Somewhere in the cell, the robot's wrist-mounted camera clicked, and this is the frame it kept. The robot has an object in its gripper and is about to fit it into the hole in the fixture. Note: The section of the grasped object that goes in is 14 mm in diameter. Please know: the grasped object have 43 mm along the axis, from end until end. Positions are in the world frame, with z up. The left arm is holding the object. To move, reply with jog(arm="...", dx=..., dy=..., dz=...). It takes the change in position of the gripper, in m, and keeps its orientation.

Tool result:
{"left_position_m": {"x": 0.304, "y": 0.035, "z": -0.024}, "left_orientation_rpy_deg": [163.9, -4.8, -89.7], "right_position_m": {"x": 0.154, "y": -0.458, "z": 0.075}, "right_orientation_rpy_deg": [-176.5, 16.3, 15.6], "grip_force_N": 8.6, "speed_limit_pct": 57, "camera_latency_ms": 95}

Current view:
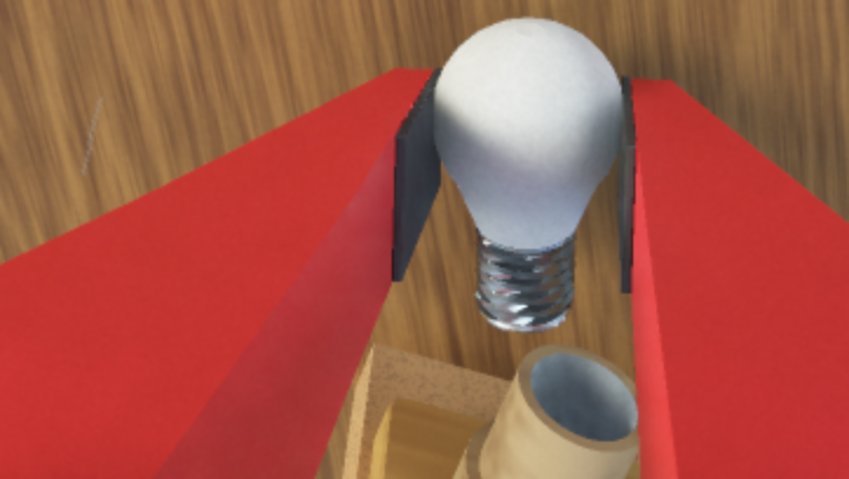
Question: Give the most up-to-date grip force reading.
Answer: 8.6 N
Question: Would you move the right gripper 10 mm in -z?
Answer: jog(arm="right", dx=0.000, dy=0.000, dz=-0.010)
